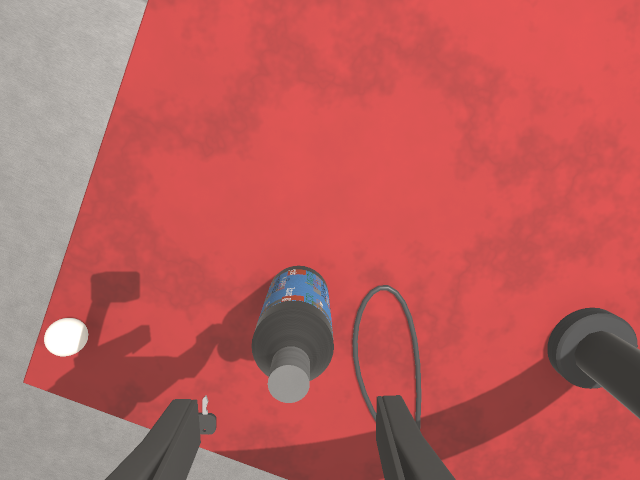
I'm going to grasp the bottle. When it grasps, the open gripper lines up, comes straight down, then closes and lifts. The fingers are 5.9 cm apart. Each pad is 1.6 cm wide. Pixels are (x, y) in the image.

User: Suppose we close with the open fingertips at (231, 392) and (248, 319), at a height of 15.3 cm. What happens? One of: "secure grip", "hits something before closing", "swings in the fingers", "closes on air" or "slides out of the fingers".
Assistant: closes on air
